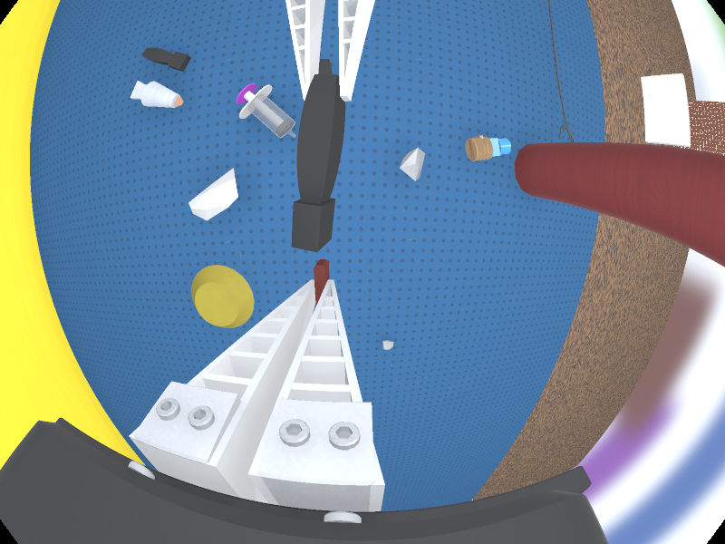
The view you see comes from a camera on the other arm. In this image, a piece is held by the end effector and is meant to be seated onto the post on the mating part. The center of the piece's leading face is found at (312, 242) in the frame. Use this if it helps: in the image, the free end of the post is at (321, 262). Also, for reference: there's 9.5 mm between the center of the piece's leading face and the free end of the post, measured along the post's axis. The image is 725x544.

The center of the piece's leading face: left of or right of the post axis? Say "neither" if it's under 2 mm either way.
left

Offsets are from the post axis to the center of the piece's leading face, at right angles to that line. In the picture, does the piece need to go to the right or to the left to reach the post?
It needs to go to the right.

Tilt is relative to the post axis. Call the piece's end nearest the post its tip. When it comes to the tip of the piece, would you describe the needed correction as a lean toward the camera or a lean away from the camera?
Toward

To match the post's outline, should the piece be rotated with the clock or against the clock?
against

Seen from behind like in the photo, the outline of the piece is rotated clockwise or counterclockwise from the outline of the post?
clockwise

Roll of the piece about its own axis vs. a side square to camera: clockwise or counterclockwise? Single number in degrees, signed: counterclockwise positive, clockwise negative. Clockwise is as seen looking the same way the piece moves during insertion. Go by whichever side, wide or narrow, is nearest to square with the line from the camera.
-20.9

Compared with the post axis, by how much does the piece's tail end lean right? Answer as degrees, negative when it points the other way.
6.1

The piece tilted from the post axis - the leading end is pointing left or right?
left

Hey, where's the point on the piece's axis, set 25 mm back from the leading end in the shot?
(316, 190)

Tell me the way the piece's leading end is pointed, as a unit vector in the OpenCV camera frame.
[-0.13, 0.89, 0.43]

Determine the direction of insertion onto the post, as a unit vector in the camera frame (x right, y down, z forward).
[0.00, 0.95, 0.32]

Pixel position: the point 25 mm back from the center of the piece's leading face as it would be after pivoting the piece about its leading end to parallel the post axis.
(310, 189)

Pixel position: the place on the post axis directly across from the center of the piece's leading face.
(320, 242)

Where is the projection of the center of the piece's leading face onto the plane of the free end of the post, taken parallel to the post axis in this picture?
(313, 262)
